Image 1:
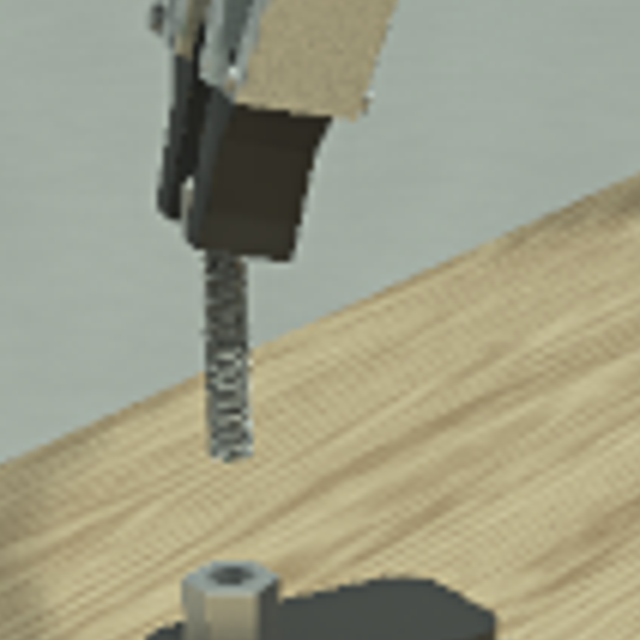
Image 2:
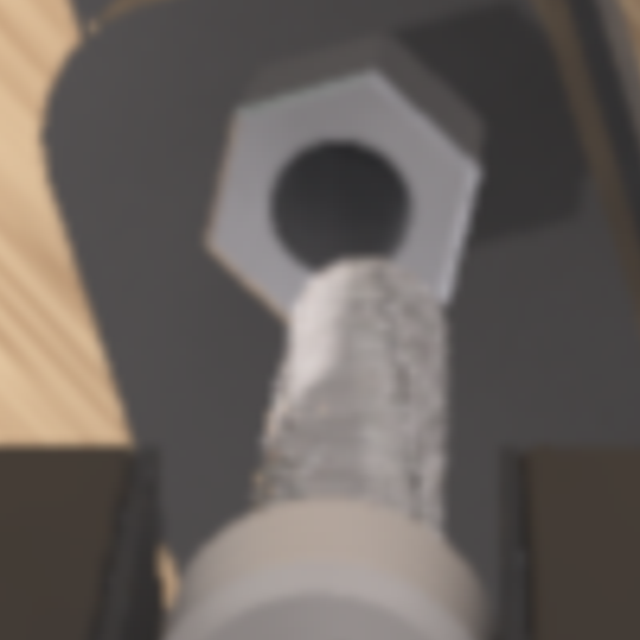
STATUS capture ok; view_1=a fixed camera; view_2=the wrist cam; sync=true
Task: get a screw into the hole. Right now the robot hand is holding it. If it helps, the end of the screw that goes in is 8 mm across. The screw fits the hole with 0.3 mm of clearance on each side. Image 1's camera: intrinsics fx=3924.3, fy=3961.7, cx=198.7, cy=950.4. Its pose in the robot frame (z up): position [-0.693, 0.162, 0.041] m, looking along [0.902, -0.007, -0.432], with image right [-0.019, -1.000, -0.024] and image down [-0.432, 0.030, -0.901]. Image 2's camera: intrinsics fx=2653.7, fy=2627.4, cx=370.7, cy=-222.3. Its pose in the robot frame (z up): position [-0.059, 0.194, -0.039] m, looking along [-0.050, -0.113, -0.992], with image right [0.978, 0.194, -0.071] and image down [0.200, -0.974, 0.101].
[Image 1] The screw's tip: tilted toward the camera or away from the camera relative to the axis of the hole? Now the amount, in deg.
toward, 2 degrees
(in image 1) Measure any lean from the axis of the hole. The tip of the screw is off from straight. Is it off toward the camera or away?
toward
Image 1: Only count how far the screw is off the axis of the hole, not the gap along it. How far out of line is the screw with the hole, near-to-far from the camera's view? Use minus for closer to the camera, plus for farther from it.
+3.2 mm
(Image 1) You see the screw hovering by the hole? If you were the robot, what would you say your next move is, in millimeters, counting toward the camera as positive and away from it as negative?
+3.2 mm
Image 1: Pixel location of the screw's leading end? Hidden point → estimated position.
(230, 456)
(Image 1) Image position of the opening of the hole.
(231, 575)
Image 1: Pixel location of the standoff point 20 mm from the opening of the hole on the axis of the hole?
(228, 462)
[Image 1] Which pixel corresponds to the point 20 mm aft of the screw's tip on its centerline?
(226, 339)
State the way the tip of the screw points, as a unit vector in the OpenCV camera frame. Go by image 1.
[0.04, 0.92, 0.40]
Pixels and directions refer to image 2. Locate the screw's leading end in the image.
(368, 331)
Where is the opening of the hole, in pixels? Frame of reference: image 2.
(340, 208)
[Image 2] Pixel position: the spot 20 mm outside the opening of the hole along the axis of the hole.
(308, 310)
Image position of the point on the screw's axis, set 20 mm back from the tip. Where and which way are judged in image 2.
(352, 469)
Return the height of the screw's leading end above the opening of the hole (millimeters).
20.0 mm
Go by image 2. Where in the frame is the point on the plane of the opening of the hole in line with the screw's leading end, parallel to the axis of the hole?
(393, 226)
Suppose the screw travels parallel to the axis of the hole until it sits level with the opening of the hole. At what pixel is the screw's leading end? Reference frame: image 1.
(233, 569)
